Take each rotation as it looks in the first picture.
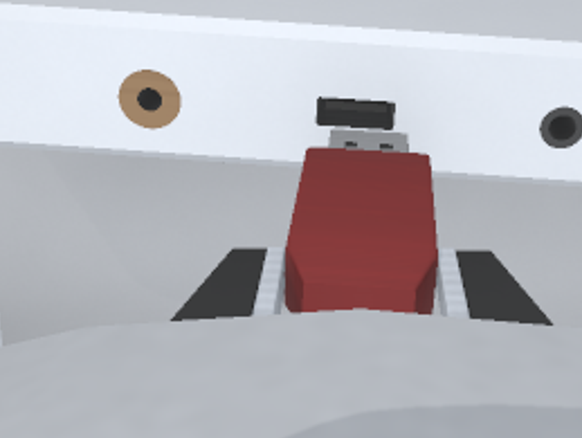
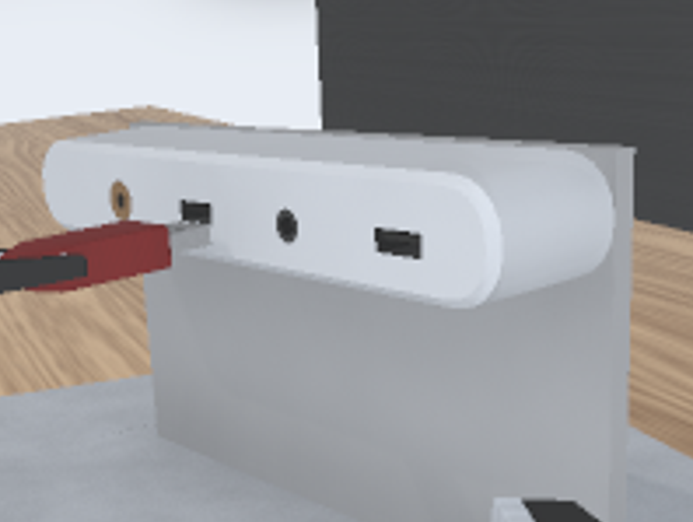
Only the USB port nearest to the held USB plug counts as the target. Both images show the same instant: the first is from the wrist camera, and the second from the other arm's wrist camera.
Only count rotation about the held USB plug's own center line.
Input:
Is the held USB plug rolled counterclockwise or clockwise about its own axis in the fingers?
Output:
Clockwise
